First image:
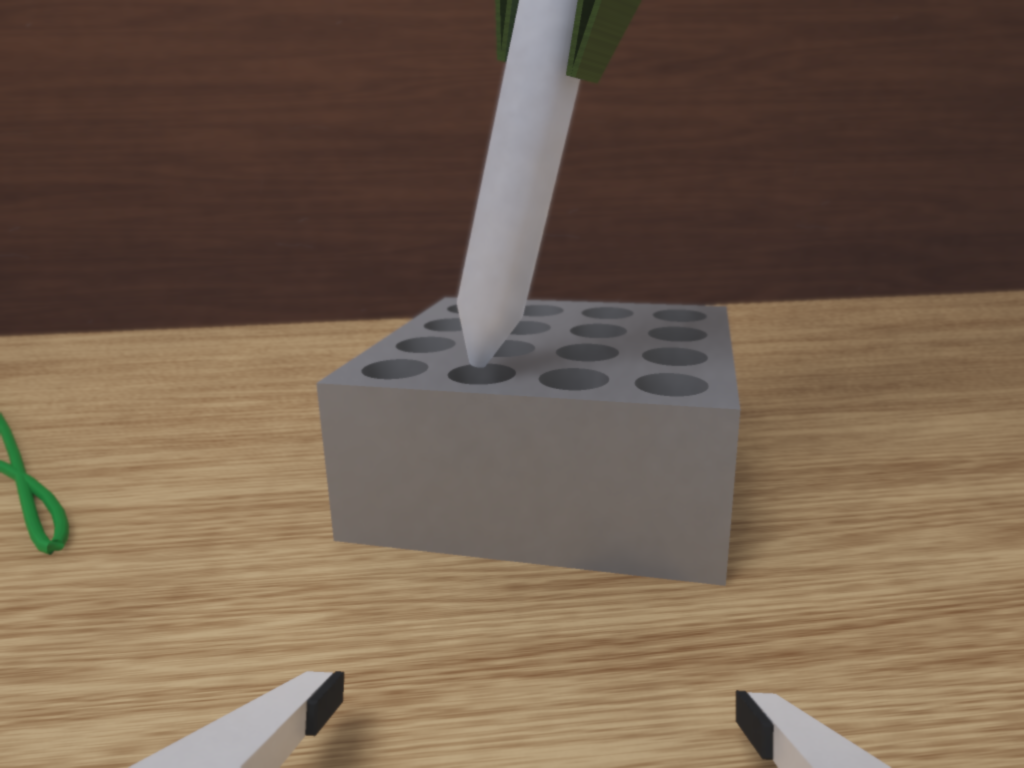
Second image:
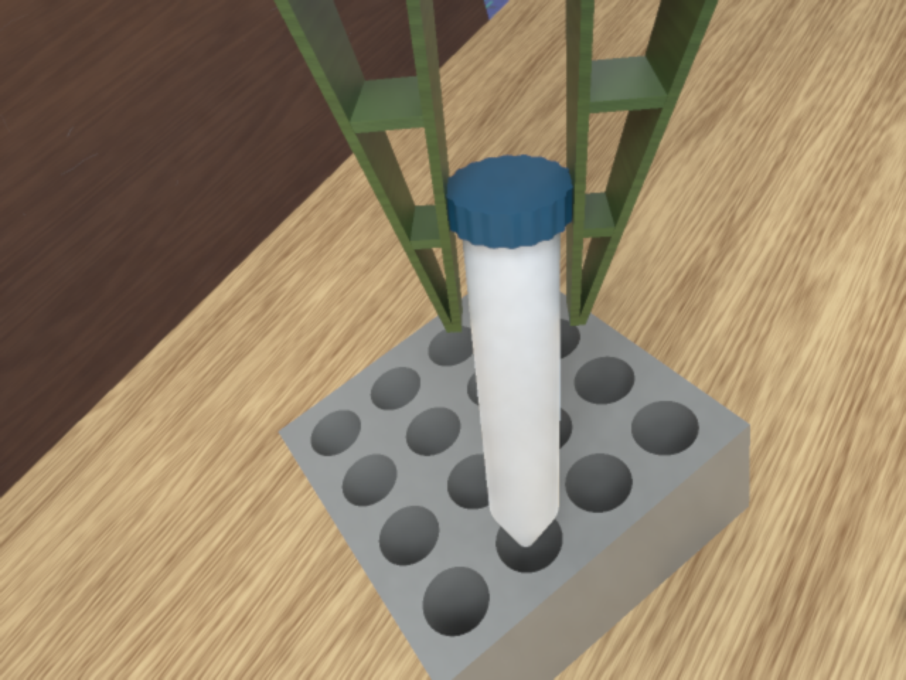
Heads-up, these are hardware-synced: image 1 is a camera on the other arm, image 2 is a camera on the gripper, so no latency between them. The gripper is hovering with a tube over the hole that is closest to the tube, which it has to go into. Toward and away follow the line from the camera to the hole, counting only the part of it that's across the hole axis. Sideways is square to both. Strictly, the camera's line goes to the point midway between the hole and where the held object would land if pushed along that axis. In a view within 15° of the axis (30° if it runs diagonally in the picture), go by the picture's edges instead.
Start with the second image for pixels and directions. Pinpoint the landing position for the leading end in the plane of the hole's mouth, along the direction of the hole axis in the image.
(528, 544)
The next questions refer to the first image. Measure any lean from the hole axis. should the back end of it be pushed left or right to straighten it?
left
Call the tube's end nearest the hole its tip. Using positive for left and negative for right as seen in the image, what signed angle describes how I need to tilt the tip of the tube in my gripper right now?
-14°
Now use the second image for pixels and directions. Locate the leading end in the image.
(525, 539)
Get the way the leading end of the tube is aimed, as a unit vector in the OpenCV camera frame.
[0.10, 0.76, 0.64]
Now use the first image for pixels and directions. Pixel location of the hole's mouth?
(481, 373)
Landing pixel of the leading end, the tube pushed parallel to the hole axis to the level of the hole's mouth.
(477, 374)
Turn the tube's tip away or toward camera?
toward
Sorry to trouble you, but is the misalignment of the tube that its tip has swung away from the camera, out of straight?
Yes
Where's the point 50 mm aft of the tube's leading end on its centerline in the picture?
(518, 183)
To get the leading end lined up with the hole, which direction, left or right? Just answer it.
right
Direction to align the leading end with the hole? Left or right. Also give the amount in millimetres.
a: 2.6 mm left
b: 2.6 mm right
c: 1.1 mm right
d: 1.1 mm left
c
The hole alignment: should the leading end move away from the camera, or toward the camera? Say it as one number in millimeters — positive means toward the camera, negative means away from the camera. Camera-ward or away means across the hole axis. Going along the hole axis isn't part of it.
-0.6
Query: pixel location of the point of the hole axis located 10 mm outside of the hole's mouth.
(480, 339)
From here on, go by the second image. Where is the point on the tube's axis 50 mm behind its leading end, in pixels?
(519, 412)
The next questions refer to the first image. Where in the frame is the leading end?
(477, 364)
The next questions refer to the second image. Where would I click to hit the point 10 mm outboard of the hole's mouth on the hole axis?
(520, 523)
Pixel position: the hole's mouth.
(528, 539)
